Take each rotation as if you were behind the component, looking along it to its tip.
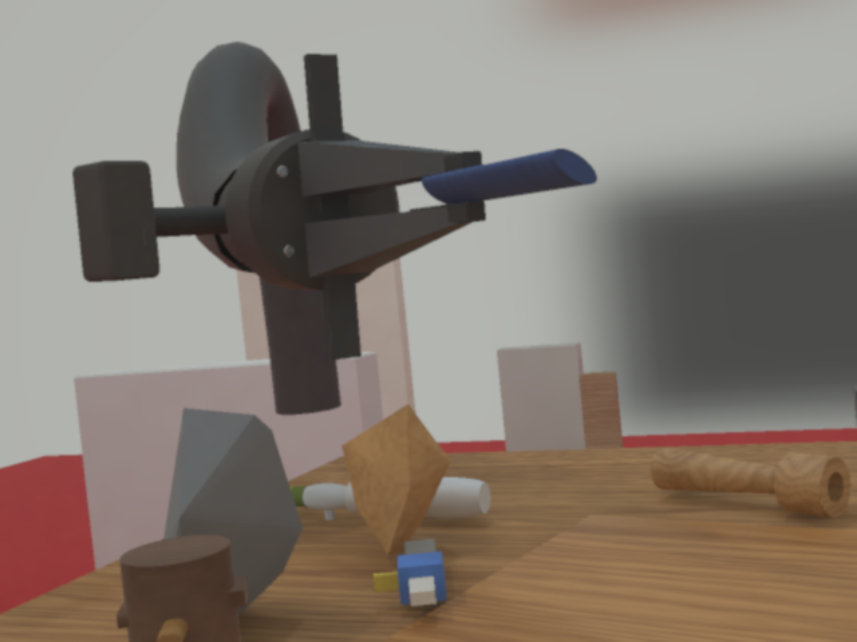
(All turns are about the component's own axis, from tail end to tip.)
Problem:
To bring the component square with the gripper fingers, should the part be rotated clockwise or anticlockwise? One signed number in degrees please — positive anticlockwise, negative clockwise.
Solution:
-29.5

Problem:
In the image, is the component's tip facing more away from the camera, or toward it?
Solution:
toward
